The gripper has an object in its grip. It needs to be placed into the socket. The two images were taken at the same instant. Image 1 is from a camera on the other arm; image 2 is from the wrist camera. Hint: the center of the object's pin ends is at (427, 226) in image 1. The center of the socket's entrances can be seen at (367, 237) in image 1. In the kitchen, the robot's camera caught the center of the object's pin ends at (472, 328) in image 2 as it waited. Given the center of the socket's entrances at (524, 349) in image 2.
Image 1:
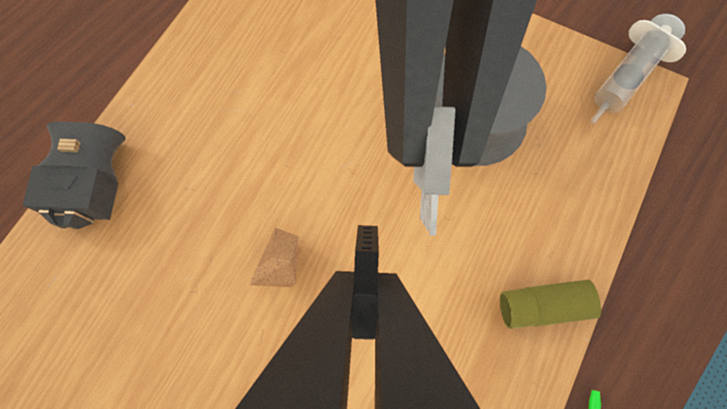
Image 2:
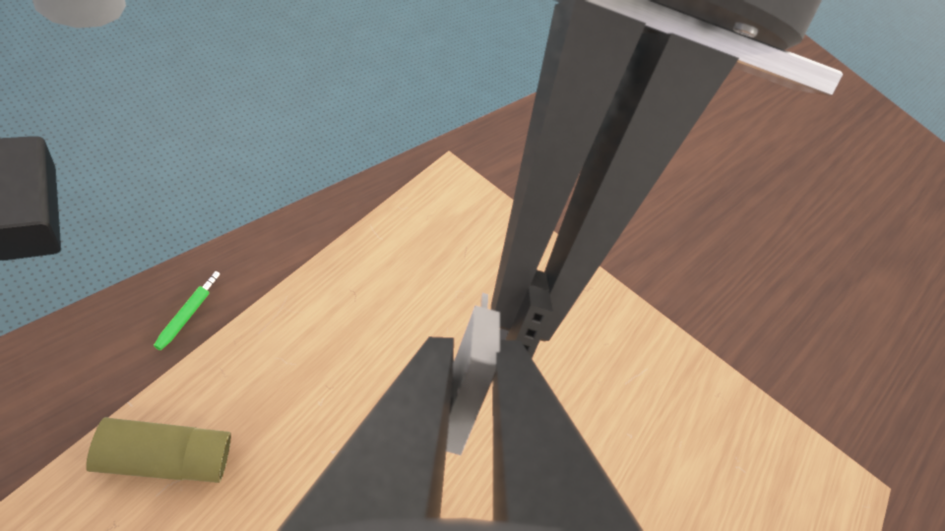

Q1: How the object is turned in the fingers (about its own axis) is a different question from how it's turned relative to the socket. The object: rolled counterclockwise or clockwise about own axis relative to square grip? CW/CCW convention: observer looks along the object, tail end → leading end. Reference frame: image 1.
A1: clockwise
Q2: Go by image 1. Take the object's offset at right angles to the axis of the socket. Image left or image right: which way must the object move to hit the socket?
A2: Image left
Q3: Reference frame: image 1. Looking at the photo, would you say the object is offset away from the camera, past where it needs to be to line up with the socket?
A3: No
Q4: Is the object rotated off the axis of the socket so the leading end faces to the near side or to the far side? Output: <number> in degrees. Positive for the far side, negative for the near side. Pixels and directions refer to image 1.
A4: -3
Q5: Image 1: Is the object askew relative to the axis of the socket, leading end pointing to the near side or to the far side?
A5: near side
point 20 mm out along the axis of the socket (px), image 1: (370, 167)
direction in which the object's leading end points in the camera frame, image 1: [-0.04, 0.99, 0.16]
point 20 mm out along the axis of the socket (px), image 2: (528, 394)
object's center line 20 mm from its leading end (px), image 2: (468, 376)
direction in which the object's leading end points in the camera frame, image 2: [0.04, -0.46, 0.89]
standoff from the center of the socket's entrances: 4.9 mm
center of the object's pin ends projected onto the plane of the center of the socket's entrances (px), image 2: (472, 318)
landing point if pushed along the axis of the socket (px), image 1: (425, 243)
